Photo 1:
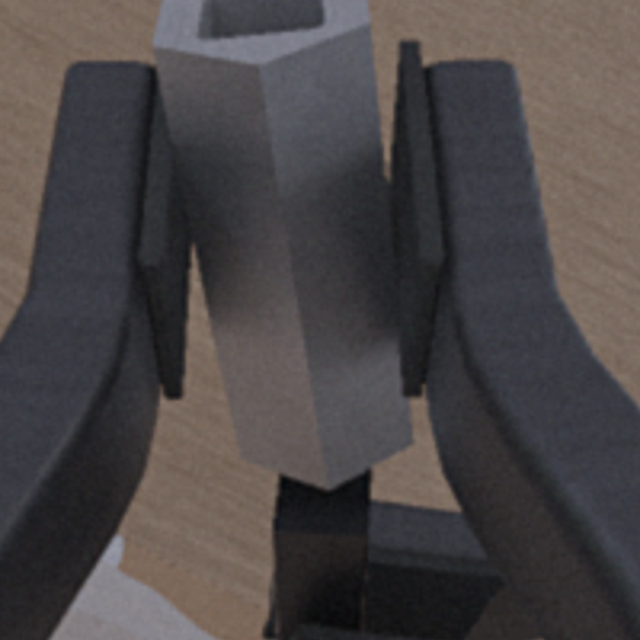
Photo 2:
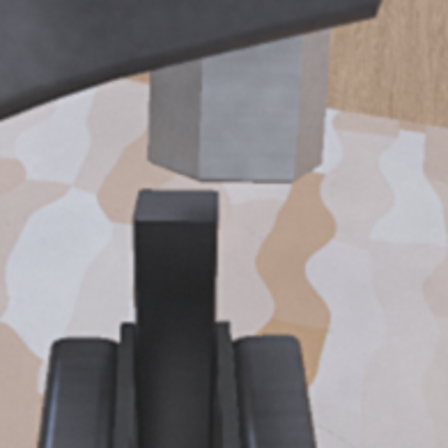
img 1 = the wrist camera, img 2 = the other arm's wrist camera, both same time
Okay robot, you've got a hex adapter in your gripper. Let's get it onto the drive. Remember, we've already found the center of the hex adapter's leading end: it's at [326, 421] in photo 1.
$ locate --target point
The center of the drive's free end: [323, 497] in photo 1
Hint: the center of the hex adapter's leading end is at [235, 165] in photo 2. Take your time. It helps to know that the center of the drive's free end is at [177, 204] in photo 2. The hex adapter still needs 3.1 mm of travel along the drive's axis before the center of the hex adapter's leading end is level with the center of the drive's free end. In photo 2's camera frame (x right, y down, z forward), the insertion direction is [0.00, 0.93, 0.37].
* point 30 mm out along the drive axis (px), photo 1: [327, 139]
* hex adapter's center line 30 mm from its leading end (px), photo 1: [266, 40]
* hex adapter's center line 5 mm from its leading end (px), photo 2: [238, 99]
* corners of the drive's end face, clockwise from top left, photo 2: [138, 188], [218, 190], [219, 221], [131, 220]
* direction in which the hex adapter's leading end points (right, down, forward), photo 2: [-0.03, 0.97, 0.26]
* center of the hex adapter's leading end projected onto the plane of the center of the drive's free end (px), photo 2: [234, 204]
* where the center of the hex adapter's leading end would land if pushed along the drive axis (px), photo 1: [326, 450]
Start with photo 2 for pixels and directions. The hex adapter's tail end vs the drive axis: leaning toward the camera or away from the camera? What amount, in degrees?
away, 7°
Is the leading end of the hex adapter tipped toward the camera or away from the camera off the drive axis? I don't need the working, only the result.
toward
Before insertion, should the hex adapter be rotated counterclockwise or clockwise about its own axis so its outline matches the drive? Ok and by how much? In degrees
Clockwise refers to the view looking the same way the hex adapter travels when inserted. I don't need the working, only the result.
clockwise, 6°
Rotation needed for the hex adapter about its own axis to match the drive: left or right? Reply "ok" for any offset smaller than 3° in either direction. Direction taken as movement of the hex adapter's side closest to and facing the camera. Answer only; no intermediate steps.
left
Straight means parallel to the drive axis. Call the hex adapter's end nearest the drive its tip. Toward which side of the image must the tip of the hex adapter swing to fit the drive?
Right
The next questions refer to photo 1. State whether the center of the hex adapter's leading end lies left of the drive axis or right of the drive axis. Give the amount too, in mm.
right, 0.2 mm
